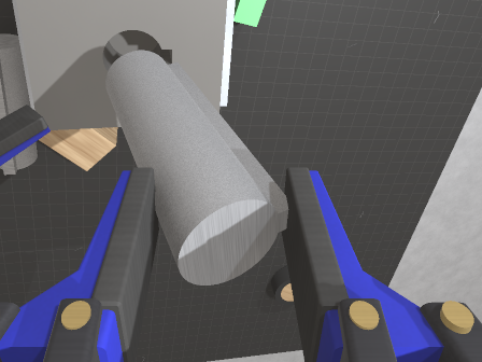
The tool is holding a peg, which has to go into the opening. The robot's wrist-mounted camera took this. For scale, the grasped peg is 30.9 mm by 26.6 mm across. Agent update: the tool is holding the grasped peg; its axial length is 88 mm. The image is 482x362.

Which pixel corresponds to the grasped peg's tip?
(138,80)

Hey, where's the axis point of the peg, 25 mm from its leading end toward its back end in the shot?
(155,110)

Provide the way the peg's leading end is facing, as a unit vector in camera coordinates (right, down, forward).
[-0.41, -0.44, 0.80]

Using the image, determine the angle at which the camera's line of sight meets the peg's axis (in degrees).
30

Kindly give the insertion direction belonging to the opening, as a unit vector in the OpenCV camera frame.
[-0.18, -0.45, 0.88]

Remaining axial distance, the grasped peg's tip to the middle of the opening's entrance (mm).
26.6 mm

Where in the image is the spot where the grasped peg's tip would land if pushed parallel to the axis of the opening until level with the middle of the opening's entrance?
(138,54)

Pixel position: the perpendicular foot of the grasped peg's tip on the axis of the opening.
(132,83)

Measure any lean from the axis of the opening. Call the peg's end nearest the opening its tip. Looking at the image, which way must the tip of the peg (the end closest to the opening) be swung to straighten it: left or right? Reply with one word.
right

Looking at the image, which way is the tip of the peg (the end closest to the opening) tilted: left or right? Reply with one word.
left

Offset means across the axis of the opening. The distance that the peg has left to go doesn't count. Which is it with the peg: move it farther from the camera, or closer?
Move it farther from the camera, 1.7 mm.

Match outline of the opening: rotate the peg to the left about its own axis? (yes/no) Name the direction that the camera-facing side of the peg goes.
no

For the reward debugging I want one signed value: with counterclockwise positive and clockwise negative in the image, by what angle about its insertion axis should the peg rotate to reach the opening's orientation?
-8°

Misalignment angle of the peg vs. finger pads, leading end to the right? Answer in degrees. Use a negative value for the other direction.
-24
